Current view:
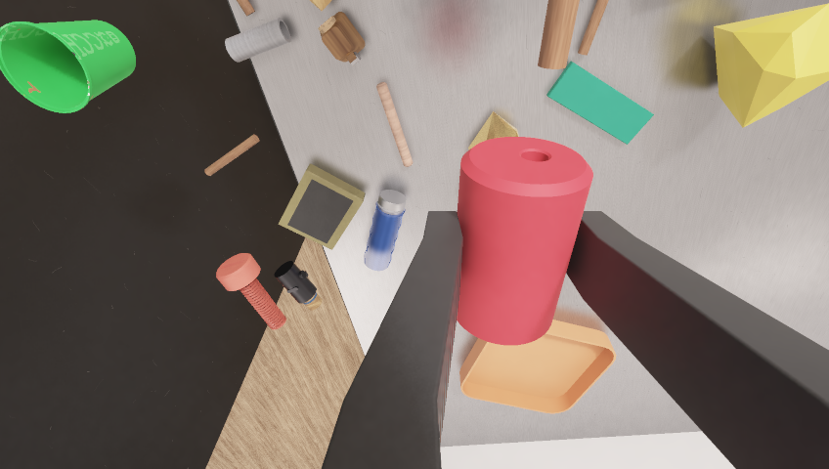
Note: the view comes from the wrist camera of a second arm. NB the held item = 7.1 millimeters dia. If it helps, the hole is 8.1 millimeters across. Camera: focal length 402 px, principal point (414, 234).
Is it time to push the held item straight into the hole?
Yes. It's lined up and straight, so slide it straight in.
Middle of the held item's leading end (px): (551, 66)
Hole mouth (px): (535, 154)
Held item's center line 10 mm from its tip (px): (559, 22)
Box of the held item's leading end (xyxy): [537, 63, 565, 69]
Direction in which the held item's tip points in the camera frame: [0.00, 0.82, 0.57]
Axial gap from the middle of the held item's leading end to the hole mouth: 24.5 mm
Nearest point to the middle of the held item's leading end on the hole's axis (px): (551, 66)
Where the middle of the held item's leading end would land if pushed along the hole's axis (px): (535, 154)
